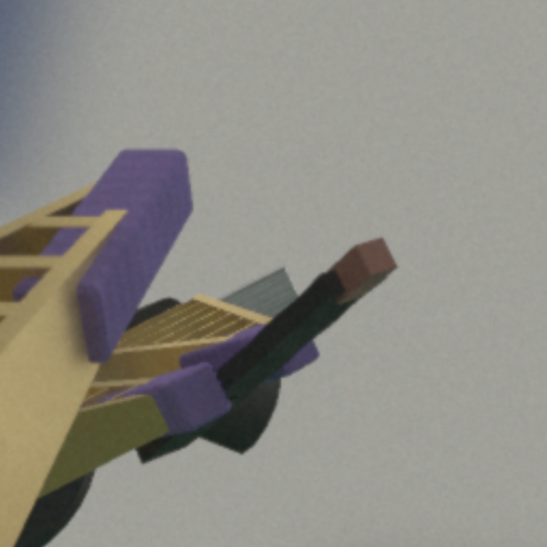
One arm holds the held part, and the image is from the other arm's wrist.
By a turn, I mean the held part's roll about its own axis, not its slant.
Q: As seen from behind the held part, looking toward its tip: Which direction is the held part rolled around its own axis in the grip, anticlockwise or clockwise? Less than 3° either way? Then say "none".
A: anticlockwise
